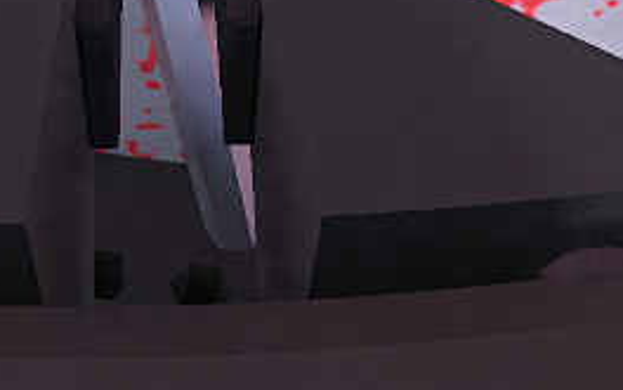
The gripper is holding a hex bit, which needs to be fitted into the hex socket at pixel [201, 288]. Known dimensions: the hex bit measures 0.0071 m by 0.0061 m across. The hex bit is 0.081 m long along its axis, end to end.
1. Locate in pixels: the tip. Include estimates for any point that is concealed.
(237, 229)

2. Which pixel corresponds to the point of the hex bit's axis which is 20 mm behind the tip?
(211, 126)

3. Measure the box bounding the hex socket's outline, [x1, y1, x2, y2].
[170, 263, 232, 314]

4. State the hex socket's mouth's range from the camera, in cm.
12.6 cm

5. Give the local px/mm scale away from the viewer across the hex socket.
7.1

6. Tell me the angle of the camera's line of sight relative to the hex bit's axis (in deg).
33

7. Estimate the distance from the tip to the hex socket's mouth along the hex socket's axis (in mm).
7.0

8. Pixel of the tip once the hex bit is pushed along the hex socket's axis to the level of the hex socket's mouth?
(232, 261)

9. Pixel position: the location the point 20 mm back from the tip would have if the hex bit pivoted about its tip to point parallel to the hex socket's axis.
(252, 120)

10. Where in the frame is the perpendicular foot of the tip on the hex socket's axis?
(205, 257)

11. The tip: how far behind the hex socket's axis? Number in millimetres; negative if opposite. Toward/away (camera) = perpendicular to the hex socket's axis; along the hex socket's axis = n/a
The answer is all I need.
4.4

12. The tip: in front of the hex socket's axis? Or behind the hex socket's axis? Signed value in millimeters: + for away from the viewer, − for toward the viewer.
4.4

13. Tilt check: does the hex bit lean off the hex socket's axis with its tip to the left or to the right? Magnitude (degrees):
12 degrees right

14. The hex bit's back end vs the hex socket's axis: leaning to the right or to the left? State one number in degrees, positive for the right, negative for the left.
-12

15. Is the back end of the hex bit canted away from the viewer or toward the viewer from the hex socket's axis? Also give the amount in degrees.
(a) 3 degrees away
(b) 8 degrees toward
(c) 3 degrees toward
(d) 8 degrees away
c

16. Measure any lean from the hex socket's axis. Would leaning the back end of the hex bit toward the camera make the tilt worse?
Yes

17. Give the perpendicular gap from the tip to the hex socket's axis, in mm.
5.4
